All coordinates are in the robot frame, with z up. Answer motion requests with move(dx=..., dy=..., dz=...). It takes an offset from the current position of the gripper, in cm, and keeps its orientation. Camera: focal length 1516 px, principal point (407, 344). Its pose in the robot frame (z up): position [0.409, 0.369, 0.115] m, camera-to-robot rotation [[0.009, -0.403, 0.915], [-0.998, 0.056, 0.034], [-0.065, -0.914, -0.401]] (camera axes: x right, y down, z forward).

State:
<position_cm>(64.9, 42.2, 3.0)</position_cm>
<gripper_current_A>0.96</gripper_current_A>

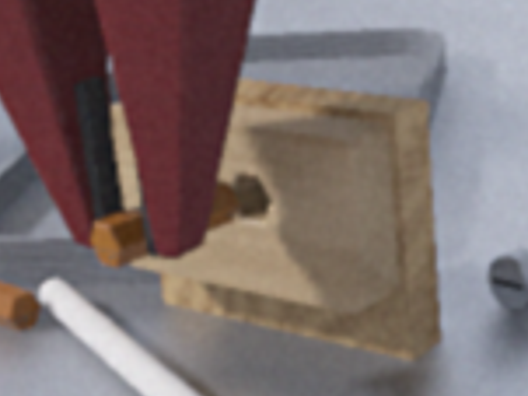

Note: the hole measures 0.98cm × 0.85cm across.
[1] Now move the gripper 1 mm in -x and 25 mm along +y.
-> move(dx=-0.1, dy=2.5, dz=0.0)

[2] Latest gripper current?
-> 0.96 A
